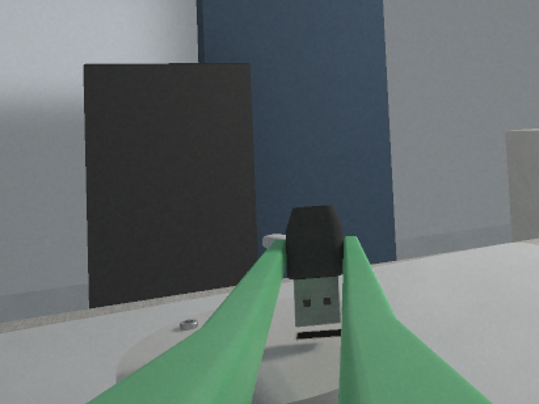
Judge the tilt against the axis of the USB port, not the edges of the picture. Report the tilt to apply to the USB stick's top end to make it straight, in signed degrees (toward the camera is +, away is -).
+12°
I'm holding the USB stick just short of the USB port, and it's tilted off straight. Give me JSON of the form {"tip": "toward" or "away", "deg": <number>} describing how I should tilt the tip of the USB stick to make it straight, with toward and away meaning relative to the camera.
{"tip": "away", "deg": 12}
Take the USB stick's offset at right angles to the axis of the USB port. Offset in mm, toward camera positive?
4.8 mm
